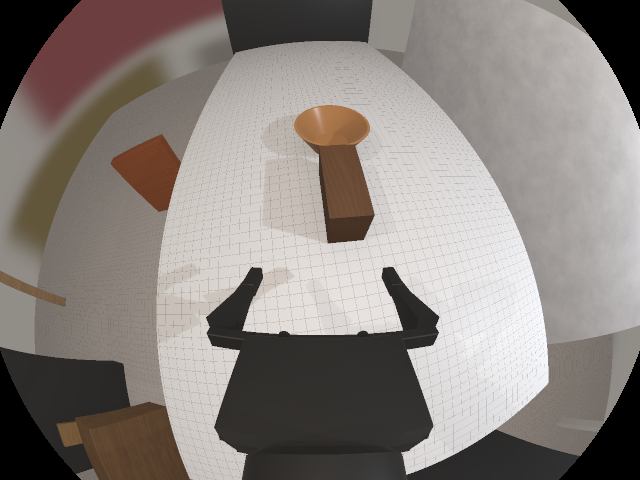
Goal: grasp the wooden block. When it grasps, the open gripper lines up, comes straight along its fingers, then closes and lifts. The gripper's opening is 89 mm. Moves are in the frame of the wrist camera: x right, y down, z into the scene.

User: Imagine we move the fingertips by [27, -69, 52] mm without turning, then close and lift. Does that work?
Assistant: Yes.

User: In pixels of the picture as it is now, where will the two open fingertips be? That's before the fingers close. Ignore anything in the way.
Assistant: [303, 195] and [391, 196]

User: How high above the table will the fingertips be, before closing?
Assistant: 47 mm
